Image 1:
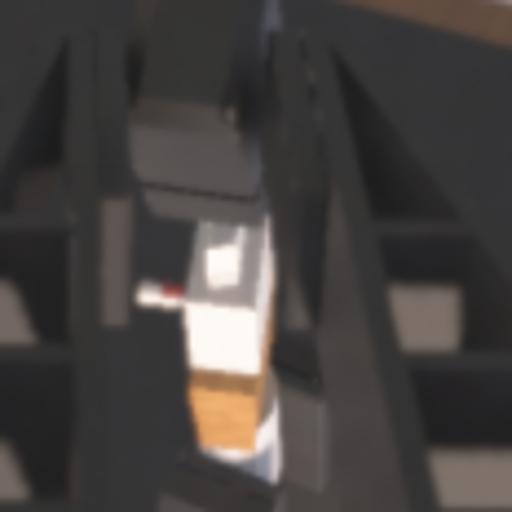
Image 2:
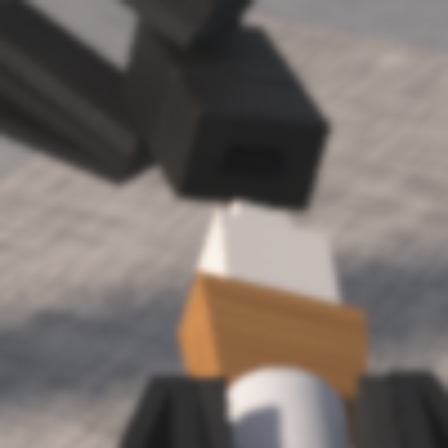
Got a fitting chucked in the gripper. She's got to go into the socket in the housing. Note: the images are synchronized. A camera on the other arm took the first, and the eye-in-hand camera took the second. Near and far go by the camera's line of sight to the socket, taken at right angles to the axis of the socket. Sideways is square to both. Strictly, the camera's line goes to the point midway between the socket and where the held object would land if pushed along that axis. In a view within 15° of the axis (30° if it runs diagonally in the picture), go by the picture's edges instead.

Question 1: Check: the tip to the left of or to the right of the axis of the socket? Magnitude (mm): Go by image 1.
1.4 mm left
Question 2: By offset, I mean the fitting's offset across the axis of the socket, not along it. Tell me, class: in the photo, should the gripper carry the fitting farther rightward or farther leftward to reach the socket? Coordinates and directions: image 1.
It should carry it farther rightward.
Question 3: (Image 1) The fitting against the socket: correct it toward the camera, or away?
away
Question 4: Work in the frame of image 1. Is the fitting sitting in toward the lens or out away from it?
in
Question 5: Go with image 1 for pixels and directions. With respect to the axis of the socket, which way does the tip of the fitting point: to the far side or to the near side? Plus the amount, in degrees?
11° to the far side
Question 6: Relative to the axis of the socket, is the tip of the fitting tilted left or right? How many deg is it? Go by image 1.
6° right
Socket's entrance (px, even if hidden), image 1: (221, 144)
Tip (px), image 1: (225, 221)
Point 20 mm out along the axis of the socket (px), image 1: (241, 218)
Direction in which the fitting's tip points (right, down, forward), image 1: [-0.12, -0.52, -0.85]
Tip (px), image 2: (258, 219)
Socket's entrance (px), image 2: (253, 162)
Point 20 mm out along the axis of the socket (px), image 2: (318, 266)
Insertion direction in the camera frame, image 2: [-0.19, -0.51, 0.84]
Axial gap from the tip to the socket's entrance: 11.6 mm
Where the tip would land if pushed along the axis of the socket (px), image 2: (223, 161)
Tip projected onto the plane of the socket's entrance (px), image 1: (212, 178)
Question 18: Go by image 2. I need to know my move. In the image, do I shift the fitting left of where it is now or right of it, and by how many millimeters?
Right of it, 2.2 mm
